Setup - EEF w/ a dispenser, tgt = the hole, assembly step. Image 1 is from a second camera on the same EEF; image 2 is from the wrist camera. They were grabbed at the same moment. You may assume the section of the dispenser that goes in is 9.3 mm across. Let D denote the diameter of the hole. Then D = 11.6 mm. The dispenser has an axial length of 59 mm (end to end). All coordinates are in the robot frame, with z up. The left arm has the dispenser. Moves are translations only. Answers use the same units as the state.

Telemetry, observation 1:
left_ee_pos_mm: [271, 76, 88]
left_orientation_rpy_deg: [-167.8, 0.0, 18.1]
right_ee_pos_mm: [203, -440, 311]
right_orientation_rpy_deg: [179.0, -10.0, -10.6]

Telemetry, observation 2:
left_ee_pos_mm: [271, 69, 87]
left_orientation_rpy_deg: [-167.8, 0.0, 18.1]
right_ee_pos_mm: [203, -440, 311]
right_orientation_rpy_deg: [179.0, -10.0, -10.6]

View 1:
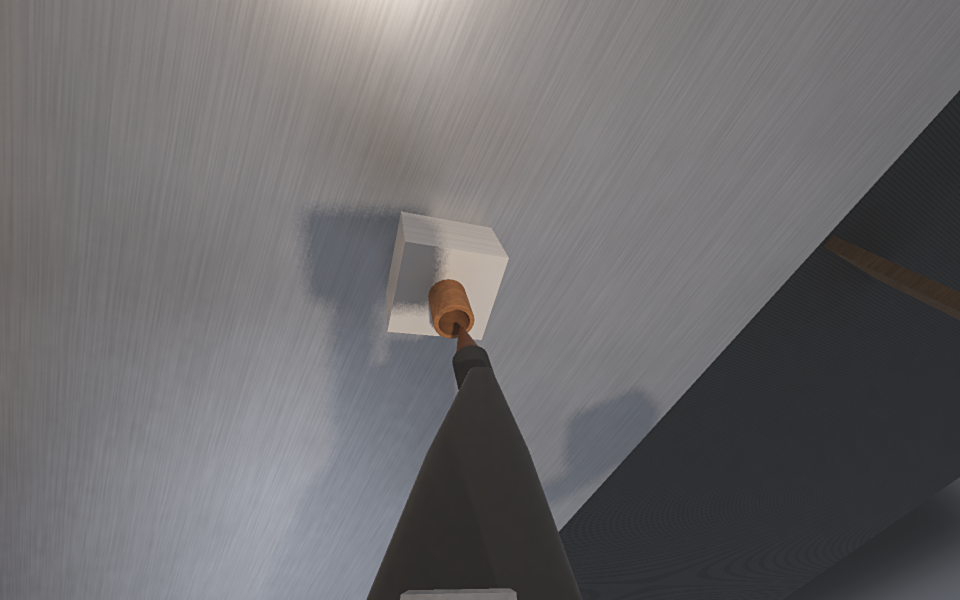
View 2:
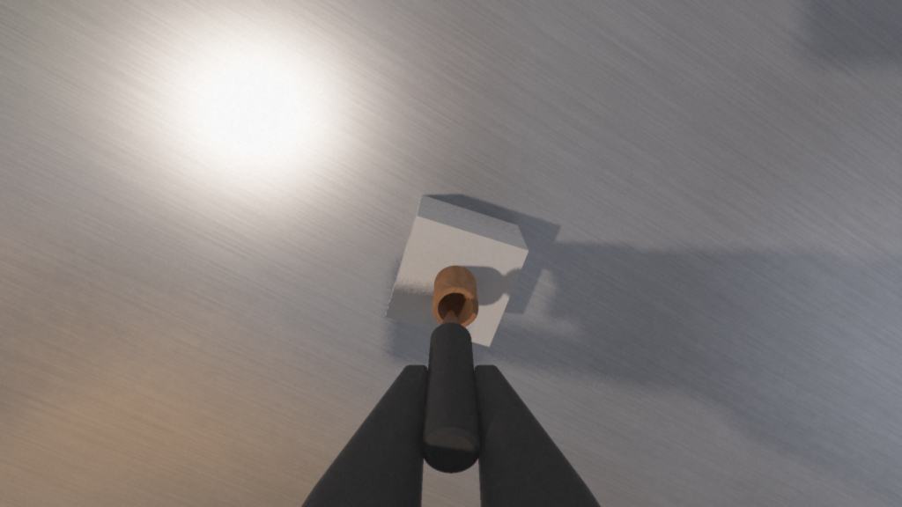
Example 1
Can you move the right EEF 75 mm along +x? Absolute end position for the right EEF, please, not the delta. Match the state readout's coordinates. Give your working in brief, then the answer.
Now at [203, -440, 311]
Move by [75, 0, 0]
x: 203 + 75 = 278
y: -440 + 0 = -440
z: 311 + 0 = 311
Answer: [278, -440, 311]
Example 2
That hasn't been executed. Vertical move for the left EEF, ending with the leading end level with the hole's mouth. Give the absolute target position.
[271, 69, 81]
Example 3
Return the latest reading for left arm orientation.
[-167.8, 0.0, 18.1]
